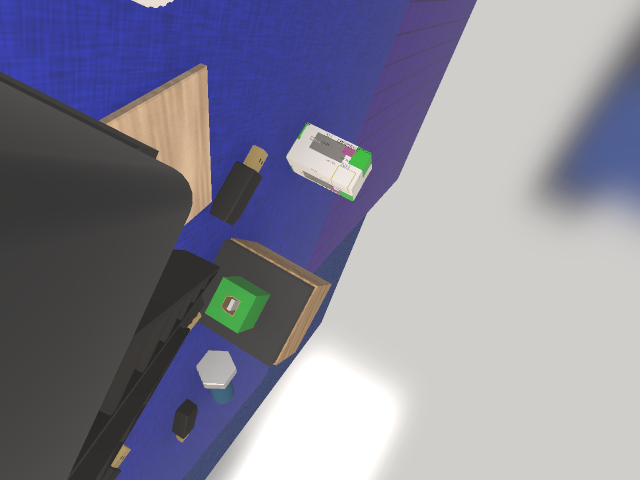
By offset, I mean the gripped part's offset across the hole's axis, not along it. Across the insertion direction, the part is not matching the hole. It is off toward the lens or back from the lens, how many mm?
Back from the lens, 2.1 mm.
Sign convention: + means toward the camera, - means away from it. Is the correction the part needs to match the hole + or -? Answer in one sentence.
The correction is +.
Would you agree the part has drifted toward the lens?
No
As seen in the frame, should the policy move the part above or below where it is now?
Above
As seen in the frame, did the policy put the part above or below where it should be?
Below
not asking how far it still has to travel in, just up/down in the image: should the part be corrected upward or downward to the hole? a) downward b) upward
b
